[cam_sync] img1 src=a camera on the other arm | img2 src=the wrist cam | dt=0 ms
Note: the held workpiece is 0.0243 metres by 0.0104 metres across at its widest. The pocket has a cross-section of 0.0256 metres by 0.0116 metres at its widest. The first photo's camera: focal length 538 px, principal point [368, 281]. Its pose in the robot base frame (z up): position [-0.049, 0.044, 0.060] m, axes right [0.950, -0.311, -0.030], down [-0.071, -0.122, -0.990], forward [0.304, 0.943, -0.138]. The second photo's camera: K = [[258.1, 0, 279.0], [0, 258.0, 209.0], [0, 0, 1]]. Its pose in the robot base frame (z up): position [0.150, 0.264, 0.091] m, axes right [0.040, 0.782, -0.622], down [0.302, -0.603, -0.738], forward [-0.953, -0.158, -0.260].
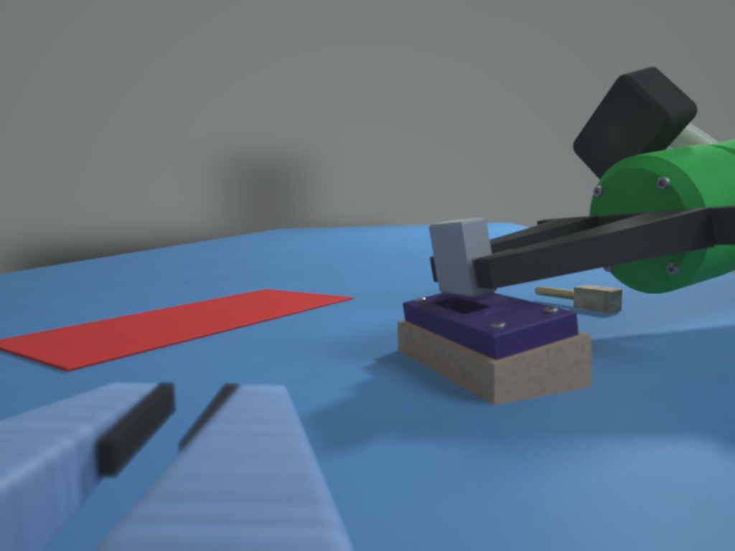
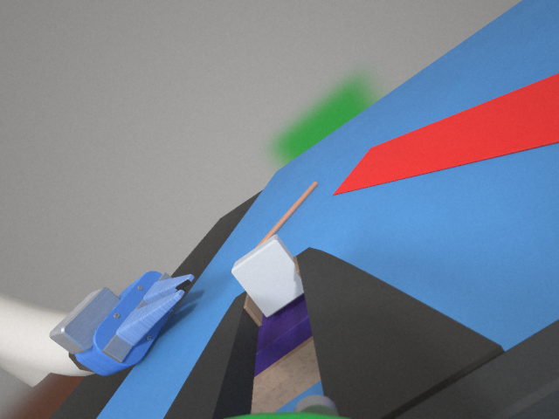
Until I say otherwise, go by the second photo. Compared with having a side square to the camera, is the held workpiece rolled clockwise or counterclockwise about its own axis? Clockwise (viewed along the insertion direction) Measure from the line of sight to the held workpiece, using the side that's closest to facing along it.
clockwise
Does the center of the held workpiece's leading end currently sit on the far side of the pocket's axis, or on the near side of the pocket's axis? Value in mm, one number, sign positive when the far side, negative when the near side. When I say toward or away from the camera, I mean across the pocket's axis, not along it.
-3.5
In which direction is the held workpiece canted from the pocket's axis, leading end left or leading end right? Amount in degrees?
3° left
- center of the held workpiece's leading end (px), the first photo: [467, 292]
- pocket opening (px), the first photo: [459, 304]
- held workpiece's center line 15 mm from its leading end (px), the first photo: [461, 253]
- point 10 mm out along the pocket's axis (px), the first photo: [456, 279]
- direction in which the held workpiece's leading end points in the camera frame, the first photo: [0.18, 0.97, 0.13]
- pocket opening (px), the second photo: [294, 299]
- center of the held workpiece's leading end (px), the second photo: [289, 298]
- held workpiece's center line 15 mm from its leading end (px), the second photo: [270, 272]
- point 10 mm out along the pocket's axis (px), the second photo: [281, 284]
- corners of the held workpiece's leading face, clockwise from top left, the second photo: [269, 306], [308, 280], [310, 288], [269, 316]
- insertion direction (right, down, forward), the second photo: [0.63, 0.77, 0.13]
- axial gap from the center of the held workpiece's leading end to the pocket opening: 4.0 mm
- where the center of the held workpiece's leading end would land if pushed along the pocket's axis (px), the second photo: [294, 304]
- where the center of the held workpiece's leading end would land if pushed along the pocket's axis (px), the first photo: [468, 302]
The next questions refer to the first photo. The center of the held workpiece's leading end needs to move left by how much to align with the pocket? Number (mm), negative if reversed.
+3.4
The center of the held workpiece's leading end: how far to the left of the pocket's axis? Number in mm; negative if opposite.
-3.4
